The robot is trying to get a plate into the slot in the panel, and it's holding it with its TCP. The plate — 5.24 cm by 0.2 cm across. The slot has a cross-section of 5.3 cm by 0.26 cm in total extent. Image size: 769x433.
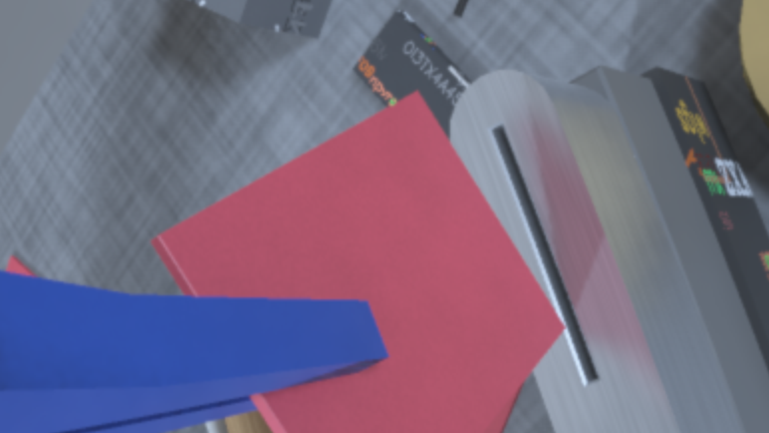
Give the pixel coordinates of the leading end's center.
(489, 212)
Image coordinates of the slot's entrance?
(543, 251)
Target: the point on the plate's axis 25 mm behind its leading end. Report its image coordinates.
(432, 261)
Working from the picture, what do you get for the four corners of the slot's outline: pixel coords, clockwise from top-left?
(490, 129), (500, 123), (597, 378), (585, 383)
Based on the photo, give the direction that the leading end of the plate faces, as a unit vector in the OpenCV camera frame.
[0.46, -0.32, 0.83]
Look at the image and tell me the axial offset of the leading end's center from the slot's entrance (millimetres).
10.9
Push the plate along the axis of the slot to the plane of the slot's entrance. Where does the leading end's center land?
(516, 212)
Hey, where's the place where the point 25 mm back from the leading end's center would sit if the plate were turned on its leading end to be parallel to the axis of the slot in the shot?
(416, 211)
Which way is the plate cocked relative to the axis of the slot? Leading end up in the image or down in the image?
Up
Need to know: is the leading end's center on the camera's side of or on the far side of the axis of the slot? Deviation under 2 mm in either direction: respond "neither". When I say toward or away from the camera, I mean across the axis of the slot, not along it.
Far side
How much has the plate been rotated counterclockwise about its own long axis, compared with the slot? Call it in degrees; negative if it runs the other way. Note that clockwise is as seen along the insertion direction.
2
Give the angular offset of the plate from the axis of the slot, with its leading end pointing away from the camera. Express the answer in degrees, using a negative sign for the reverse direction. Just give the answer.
5
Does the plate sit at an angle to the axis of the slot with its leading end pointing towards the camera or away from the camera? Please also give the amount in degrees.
5° away
